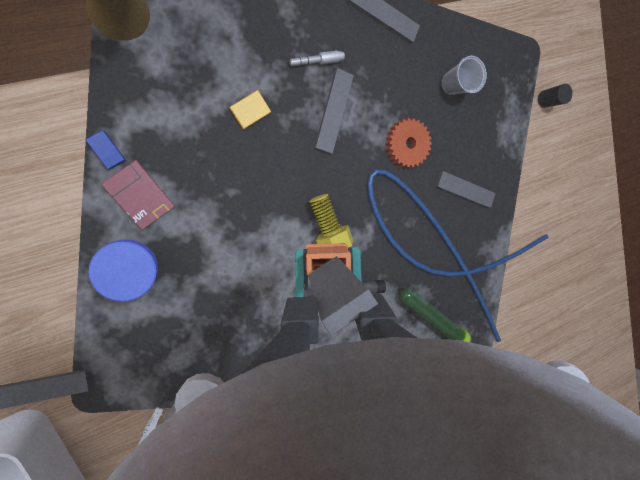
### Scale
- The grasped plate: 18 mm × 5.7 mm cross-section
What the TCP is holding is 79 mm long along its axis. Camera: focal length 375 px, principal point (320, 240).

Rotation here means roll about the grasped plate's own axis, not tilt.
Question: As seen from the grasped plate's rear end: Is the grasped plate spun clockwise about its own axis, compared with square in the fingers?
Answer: No

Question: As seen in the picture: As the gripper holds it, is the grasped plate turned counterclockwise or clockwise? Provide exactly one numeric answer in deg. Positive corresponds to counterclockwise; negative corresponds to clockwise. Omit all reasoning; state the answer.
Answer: 31

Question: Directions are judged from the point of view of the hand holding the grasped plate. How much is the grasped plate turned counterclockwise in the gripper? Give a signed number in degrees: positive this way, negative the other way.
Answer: 31
